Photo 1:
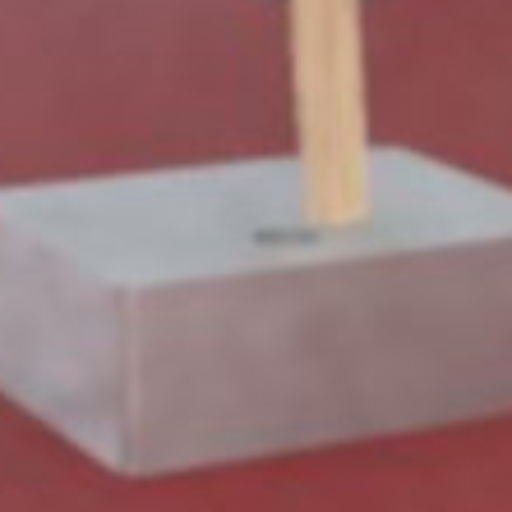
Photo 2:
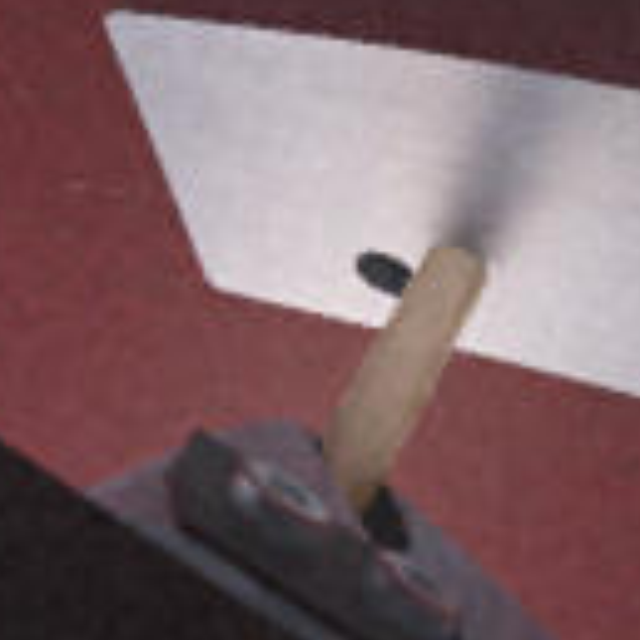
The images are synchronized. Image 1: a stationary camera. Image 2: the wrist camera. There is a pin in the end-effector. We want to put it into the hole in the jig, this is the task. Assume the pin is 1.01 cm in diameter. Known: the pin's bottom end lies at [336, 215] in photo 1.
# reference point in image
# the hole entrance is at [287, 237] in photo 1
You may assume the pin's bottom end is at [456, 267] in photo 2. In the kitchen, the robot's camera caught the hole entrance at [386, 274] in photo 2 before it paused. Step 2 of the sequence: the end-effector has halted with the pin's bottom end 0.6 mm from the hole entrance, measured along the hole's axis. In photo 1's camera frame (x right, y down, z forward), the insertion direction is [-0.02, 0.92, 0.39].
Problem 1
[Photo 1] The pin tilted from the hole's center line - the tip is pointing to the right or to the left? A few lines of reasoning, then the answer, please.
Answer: Tip at [336, 215]
30 mm back along its center line: [325, 26]
If it were straight, that would be at [337, 24]
The difference has a component of 12.3 px to the left
At about 6.54 px/mm, that's 12.3 / 6.54 = 1.9 mm
Its back end leans asin(1.9 / 30) = 4° that way, so its tip points to the right
Answer: Right
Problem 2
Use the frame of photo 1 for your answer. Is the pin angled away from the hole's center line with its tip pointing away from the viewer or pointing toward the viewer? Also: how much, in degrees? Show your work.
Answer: If it were straight, the pin would be seen about 76° from end-on
It's seen about 73° from end-on
Its back end leans 76 - 73 = 3° toward the viewer, so its tip points away from the viewer
Answer: 3 degrees away
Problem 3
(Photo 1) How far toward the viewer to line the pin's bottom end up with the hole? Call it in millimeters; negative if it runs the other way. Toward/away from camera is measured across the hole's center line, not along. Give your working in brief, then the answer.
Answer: Photo 1: tip at [336, 215], hole at [287, 237]
Photo 2: tip at [456, 267], hole at [386, 274]
Let g be the gap along the axis, d the offset away from photo 1's camera, and s the offset to the right in photo 1
s ≈ 7.6 mm
In photo 1 it looks 3.4 mm out along the axis: 0.97 g + 0.25 d = 3.4
In photo 2 it looks -5.5 mm out along the axis: 0.84 g - 0.54 d + 0.06 s = -5.5
Solving: g = 0.5 mm, d = 11.8 mm
Answer: 11.8
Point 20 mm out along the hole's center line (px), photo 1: [287, 108]
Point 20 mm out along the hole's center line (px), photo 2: [337, 378]
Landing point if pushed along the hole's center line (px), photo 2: [457, 264]
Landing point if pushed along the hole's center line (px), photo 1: [336, 218]
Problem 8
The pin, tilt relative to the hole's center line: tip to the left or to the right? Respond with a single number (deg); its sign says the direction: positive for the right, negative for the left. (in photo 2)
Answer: 4
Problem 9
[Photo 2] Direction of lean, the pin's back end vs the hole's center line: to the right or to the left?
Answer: Left
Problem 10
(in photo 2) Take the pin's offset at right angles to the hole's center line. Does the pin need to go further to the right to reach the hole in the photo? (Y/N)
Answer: N
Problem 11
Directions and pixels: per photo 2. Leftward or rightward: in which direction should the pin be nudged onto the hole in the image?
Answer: Leftward
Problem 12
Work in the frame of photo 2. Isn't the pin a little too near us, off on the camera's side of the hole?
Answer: Yes
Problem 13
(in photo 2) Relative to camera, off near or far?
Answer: Near
